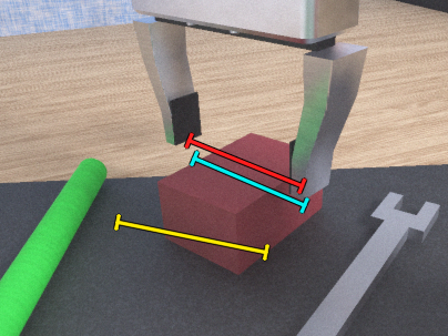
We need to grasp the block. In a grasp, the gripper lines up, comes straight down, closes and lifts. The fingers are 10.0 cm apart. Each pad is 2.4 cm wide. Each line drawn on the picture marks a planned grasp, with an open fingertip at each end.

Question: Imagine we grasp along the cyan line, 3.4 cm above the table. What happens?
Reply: It's held firmly, and lifts cleanly.
